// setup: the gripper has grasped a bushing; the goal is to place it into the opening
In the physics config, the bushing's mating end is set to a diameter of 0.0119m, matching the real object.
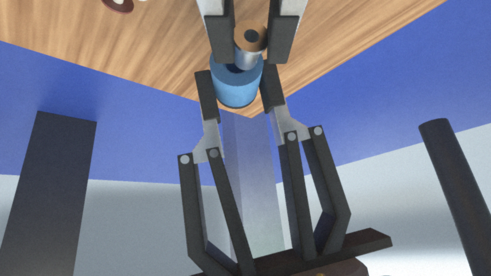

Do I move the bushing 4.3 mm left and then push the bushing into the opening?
Not yet. Swing the bushing's back end 6° left, pivoting on its tip. Then make that move, and slide it straight in.
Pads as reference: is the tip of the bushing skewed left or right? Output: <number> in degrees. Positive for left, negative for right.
+10
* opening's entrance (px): (236, 61)
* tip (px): (245, 59)
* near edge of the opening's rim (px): (235, 72)
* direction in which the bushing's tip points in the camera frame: [-0.15, 0.24, 0.96]
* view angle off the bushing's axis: 33°
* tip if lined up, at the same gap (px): (236, 58)
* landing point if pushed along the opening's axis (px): (244, 62)
